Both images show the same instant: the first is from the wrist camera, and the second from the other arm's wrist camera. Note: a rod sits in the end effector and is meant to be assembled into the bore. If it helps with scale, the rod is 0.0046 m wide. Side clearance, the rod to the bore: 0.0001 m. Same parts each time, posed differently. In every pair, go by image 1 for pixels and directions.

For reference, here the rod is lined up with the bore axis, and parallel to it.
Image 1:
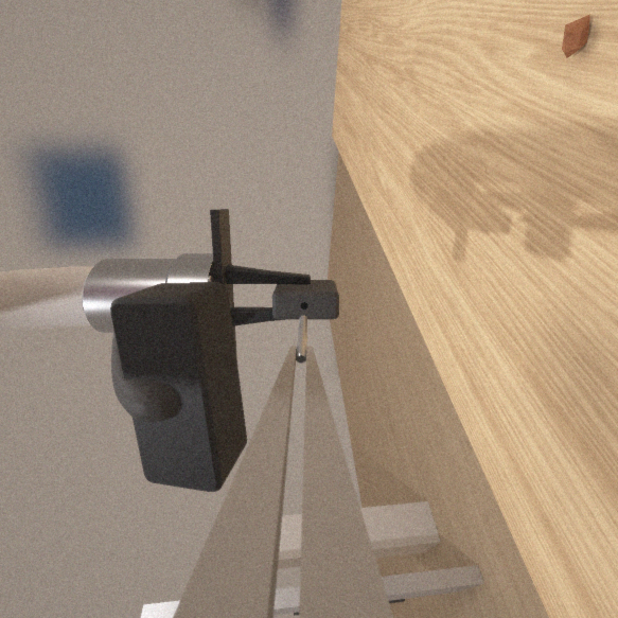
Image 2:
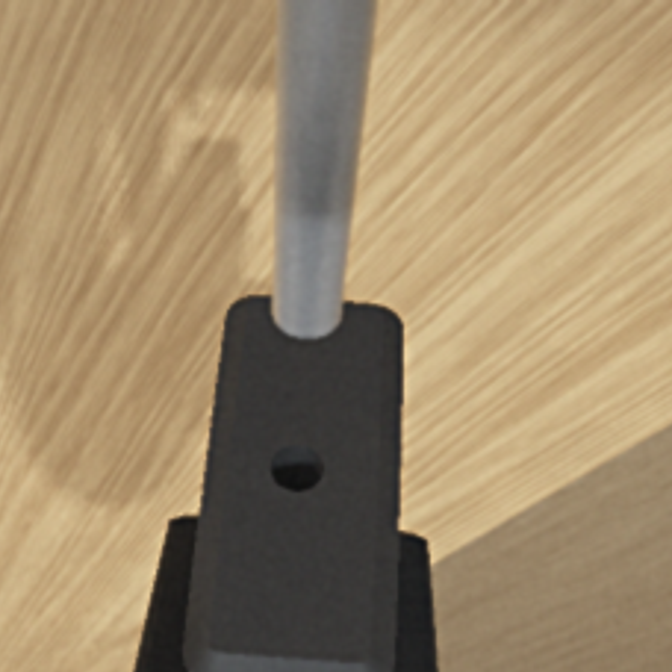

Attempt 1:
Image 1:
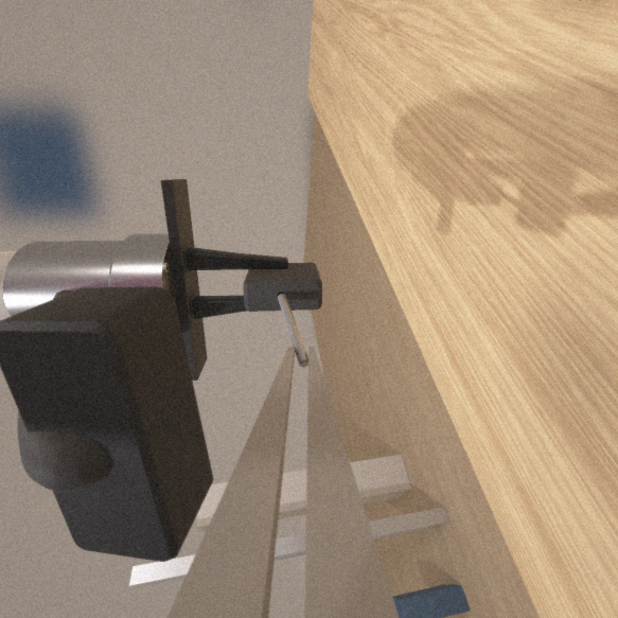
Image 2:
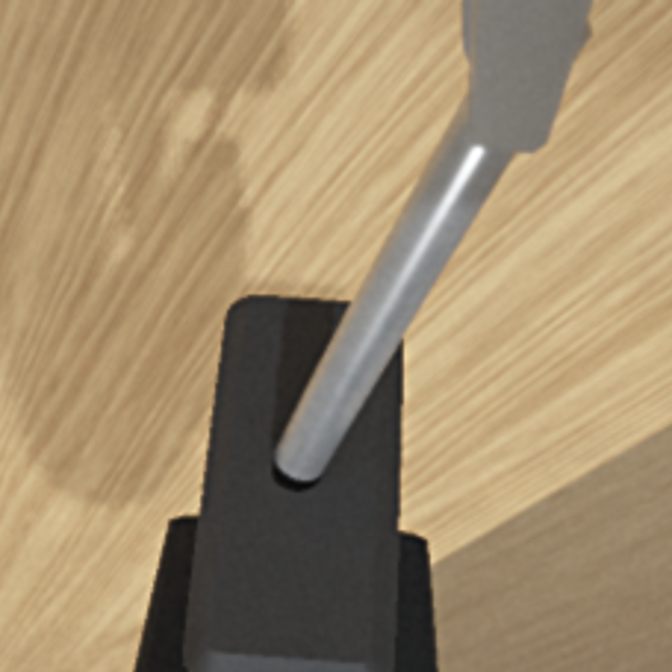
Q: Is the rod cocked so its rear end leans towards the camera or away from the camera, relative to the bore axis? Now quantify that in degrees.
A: away, 16 degrees
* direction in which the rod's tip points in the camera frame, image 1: [-0.28, -0.56, 0.78]

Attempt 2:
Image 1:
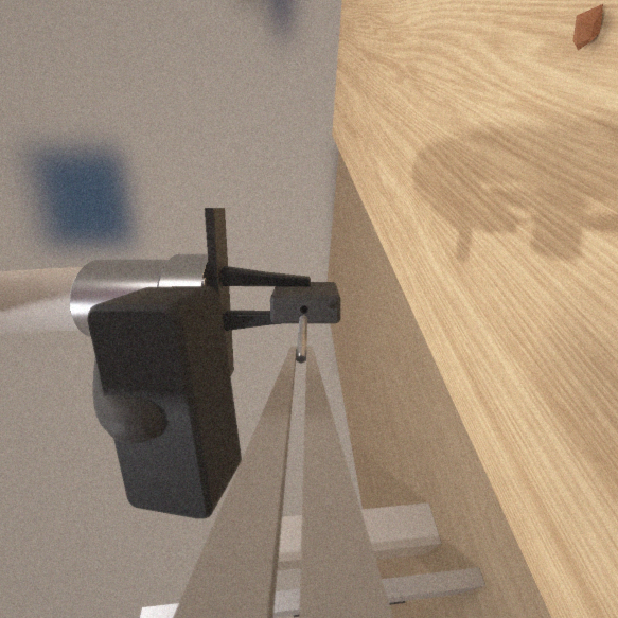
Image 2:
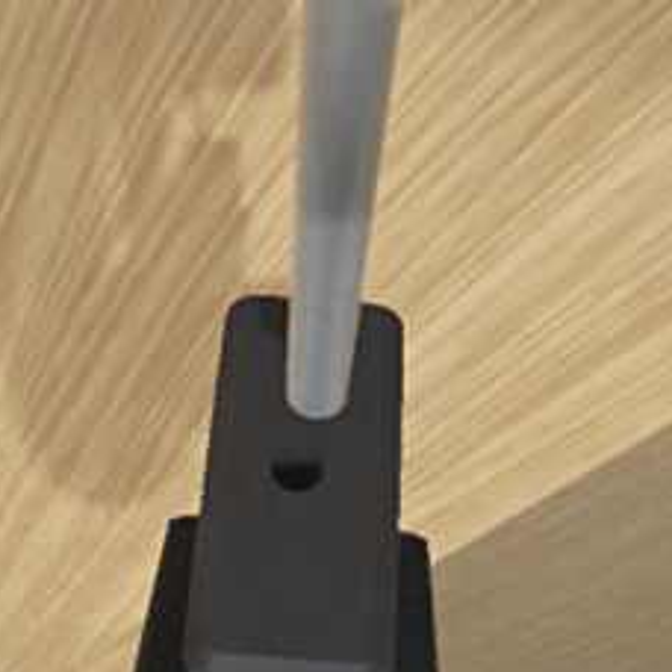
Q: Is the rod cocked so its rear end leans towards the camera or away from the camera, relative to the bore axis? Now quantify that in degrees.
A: 0 degrees
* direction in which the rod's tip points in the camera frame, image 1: [0.00, -0.21, 0.98]

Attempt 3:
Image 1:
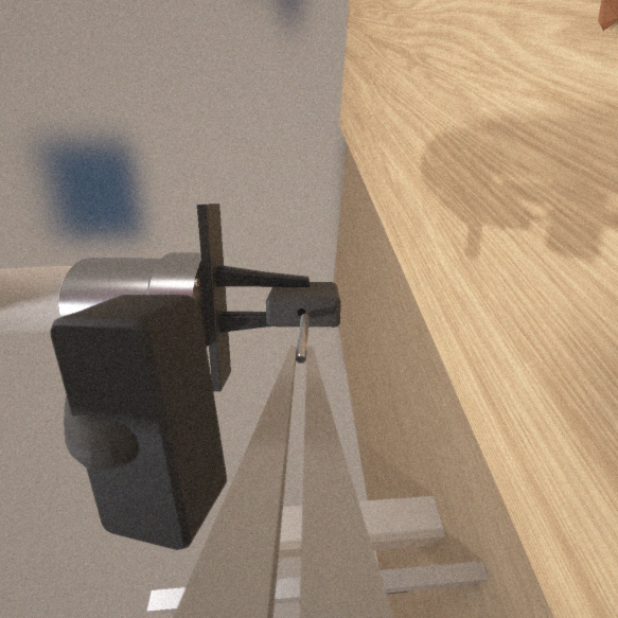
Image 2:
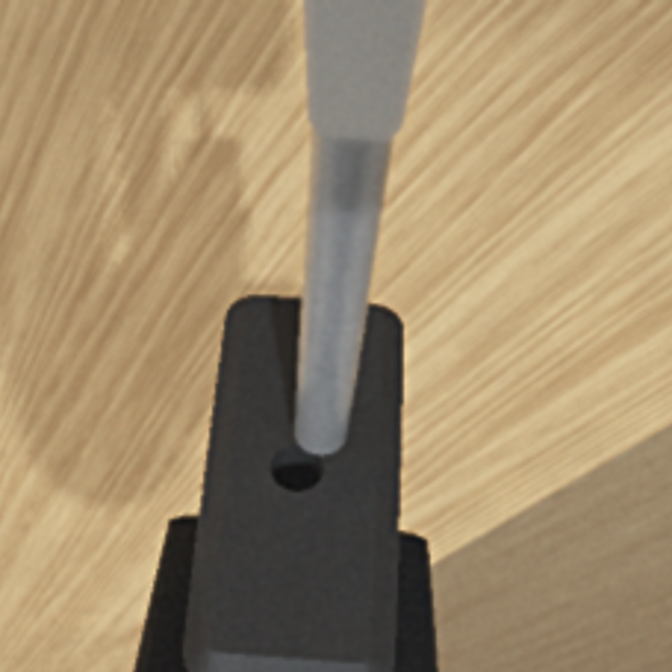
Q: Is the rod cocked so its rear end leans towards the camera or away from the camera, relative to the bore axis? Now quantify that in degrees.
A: 0 degrees
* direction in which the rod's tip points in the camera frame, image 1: [0.02, -0.24, 0.97]

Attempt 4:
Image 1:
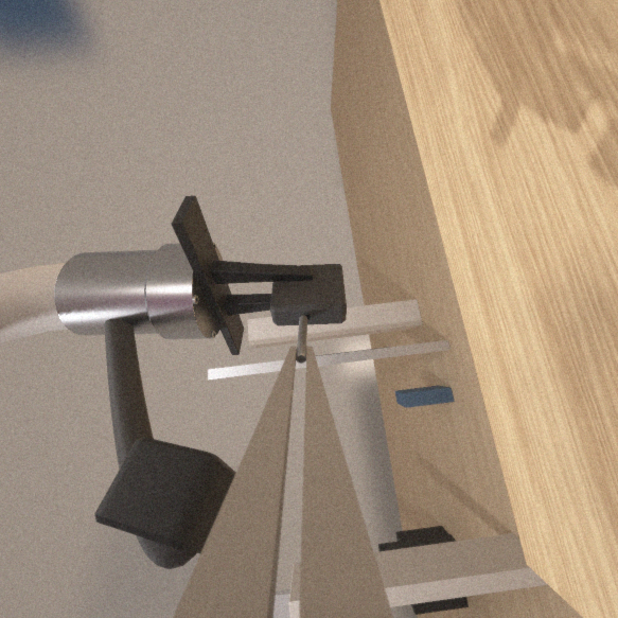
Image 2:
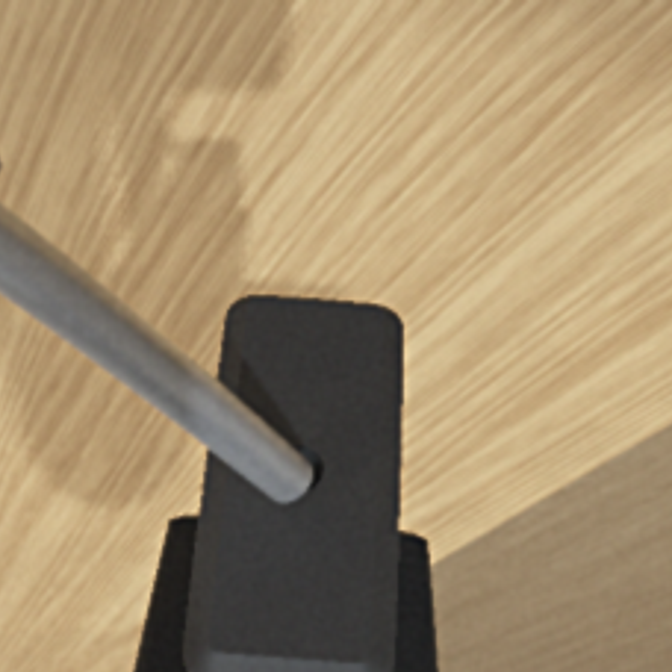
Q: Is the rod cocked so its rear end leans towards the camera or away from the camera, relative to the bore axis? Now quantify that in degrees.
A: towards, 33 degrees
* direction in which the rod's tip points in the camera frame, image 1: [0.00, -0.21, 0.98]
